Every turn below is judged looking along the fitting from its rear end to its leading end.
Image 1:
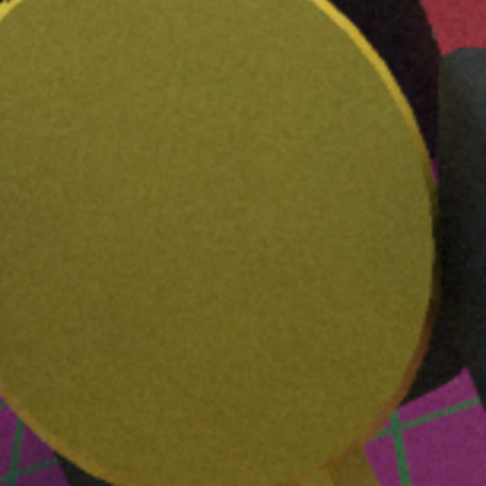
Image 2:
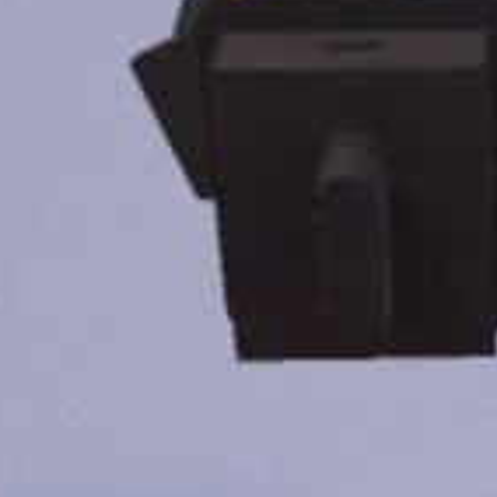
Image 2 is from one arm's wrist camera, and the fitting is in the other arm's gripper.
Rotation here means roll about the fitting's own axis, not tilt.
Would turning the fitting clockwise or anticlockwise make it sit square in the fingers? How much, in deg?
clockwise, 25.3°
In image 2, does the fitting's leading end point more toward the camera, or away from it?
toward
